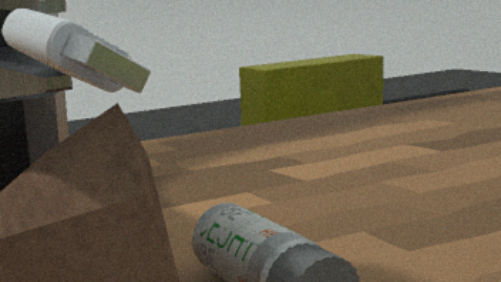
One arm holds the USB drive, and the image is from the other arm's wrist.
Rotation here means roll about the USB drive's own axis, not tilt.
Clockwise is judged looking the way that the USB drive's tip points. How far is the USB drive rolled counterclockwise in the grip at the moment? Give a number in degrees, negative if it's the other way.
32

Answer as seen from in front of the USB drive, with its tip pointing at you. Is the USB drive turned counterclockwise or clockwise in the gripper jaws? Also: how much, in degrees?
clockwise, 32°

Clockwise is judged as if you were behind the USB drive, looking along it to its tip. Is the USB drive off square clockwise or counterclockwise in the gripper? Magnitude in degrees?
counterclockwise, 32°

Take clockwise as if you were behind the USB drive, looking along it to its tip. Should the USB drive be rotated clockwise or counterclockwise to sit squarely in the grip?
clockwise
